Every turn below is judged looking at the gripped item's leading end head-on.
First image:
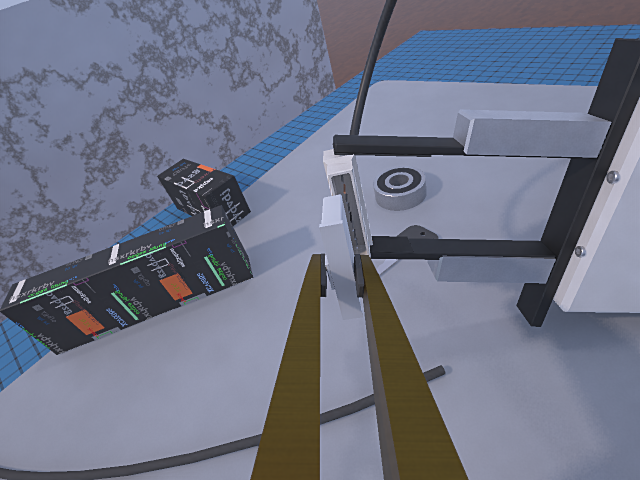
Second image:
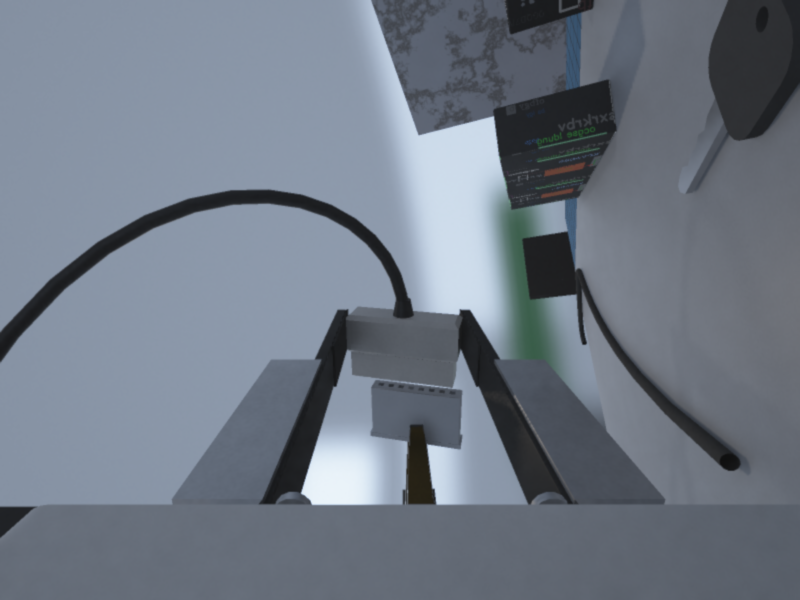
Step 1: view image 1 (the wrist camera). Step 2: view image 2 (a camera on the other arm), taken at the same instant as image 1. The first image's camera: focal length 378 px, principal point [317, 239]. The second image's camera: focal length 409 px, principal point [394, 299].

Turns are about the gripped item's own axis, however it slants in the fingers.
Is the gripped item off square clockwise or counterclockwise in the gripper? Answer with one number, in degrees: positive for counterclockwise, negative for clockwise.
-13.6
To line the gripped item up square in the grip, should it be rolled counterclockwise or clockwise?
counterclockwise
